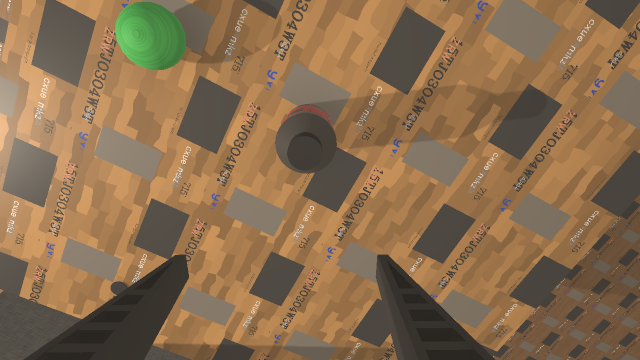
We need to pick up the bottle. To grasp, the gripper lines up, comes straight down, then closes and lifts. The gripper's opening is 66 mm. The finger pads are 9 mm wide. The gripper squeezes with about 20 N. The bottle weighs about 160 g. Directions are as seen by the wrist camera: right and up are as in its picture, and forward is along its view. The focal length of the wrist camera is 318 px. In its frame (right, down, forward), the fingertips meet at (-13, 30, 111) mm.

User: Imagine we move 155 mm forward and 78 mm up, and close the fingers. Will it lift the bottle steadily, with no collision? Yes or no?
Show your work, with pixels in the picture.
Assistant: Open fingertips: (265, 122) and (343, 122)
Their height above the table: 93 mm
Way in: clear.
The fingers overlap it by 1 mm from their tips.
They meet a corner or a slope.
That's too steep for friction to hold.
Answer: No
